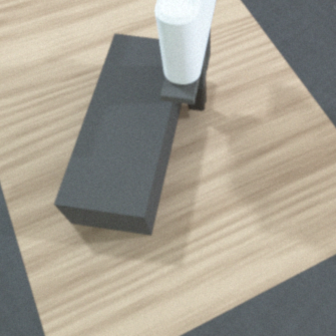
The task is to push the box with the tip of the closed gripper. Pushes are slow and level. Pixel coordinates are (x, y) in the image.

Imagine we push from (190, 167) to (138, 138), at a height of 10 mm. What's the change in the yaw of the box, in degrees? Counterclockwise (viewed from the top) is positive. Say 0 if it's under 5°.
0
